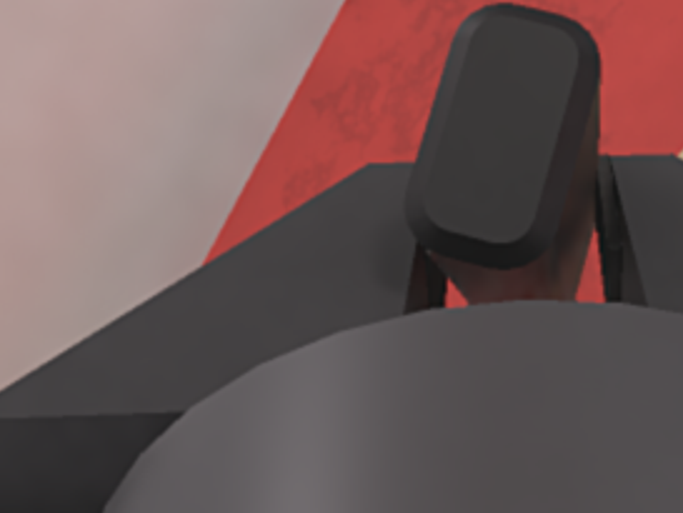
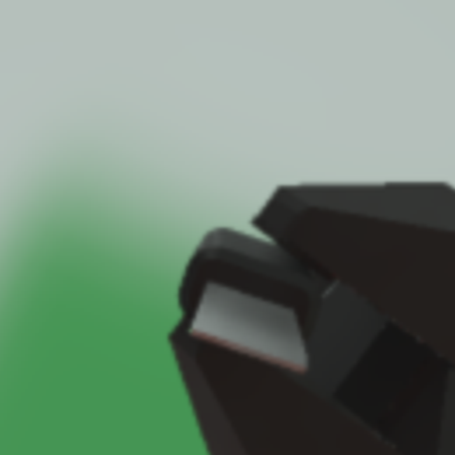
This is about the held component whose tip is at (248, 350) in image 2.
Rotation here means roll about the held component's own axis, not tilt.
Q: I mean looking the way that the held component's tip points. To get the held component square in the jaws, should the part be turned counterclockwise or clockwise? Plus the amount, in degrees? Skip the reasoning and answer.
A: 17° counterclockwise

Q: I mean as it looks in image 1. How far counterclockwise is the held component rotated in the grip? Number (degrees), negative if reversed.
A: -17
